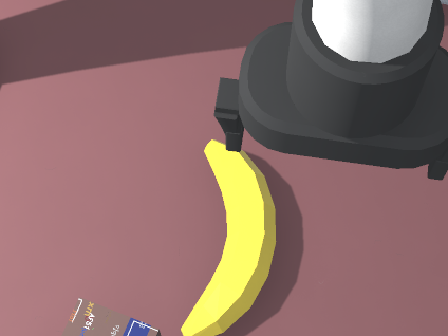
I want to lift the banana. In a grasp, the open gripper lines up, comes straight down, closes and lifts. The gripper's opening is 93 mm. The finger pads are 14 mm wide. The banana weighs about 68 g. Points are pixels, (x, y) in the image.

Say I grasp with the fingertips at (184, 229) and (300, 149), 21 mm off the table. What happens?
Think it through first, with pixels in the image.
Way in: clear.
The fingers overlap it by 6 mm from their tips.
They meet a corner or a slope.
That's too steep for friction to hold.
Answer: It slips out of the fingers as they lift.
